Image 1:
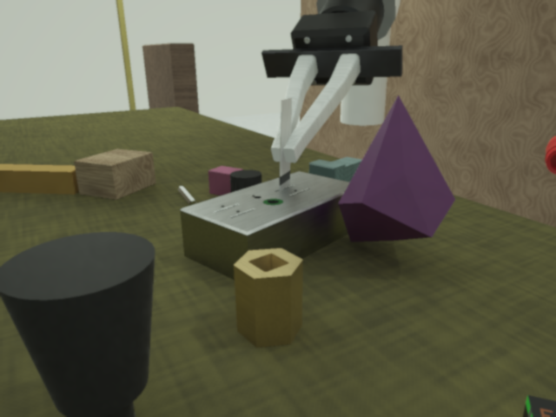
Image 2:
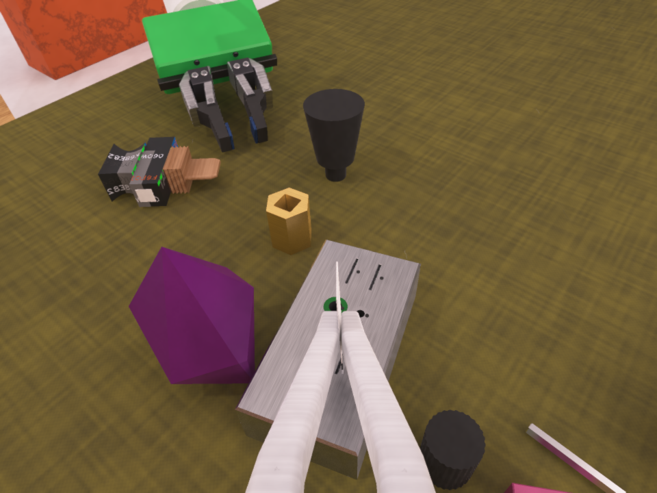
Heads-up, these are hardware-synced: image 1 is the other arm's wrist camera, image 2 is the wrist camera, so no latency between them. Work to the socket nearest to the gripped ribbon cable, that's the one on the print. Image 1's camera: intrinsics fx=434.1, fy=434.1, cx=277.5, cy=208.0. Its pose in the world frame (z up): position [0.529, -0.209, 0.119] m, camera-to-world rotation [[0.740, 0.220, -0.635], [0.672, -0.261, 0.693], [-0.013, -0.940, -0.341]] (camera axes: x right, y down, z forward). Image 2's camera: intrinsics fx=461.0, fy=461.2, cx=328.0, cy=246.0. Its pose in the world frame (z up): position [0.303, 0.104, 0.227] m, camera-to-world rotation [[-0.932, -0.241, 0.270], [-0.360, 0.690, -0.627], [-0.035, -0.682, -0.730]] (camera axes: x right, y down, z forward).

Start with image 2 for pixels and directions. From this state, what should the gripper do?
Turn the gripped ribbon cable 20° clockwise, as seen from its back end. Then slide it straight in.
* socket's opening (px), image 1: (284, 188)
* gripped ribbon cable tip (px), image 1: (284, 187)
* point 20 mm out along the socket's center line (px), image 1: (284, 159)
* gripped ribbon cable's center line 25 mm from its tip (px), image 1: (285, 151)
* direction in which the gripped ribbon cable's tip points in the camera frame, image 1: [-0.02, 0.94, 0.34]
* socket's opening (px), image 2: (342, 356)
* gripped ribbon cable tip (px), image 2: (342, 355)
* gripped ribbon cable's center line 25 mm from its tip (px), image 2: (340, 327)
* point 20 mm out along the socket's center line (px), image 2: (342, 333)
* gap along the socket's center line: 0 mm
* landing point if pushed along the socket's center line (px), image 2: (342, 356)
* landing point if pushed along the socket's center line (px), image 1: (284, 188)
